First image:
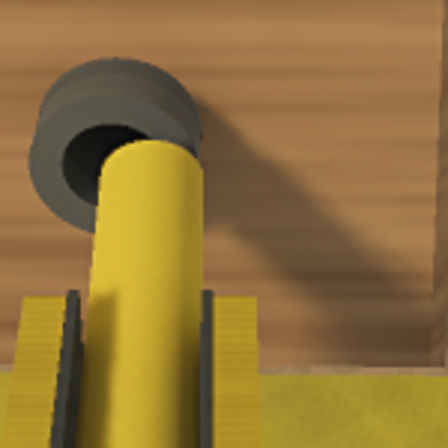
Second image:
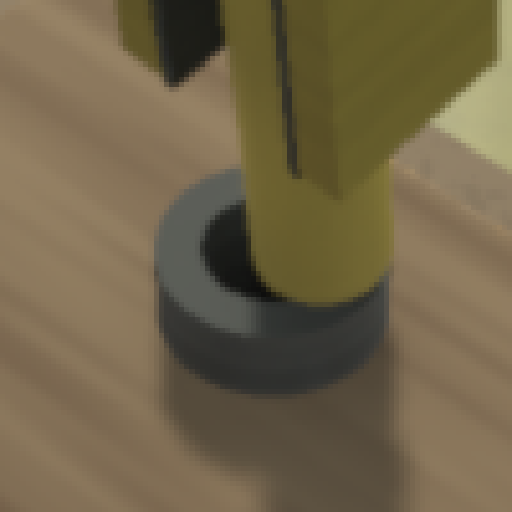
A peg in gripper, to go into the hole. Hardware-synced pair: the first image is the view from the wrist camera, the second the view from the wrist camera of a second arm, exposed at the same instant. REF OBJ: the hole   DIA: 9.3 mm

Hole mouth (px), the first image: (113, 167)
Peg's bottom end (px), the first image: (152, 178)
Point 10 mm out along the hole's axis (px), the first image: (100, 245)
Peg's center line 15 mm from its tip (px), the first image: (144, 325)
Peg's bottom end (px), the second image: (323, 245)
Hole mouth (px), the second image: (272, 247)
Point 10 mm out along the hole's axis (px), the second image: (272, 135)
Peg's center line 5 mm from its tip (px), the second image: (318, 197)
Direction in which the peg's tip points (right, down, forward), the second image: [0.02, 0.53, 0.85]
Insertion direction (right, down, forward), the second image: [-0.04, 0.63, 0.78]
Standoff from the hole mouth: 2.3 mm
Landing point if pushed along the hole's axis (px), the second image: (322, 271)
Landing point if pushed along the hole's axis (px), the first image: (154, 161)

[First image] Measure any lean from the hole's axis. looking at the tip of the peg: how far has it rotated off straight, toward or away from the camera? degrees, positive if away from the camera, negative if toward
-7°

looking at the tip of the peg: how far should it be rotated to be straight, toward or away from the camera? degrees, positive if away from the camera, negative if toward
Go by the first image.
+7°

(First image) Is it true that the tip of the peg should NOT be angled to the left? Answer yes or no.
yes

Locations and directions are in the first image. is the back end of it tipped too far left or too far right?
right

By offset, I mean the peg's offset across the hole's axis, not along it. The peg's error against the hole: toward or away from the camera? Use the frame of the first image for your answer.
Toward

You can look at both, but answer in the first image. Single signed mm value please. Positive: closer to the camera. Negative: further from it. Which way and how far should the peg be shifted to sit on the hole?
-1.2

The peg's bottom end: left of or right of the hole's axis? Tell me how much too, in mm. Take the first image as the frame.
3.6 mm right

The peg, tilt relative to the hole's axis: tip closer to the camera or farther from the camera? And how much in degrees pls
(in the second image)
7 deg farther

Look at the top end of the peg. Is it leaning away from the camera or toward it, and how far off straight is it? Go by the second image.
Toward the camera, 7 degrees

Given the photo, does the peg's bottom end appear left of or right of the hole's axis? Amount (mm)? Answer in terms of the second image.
3.2 mm right

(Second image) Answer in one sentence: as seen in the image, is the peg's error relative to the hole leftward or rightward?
Its error is rightward.

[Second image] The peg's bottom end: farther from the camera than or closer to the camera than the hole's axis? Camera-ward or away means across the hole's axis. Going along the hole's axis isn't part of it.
Closer

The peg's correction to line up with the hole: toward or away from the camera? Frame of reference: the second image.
Away
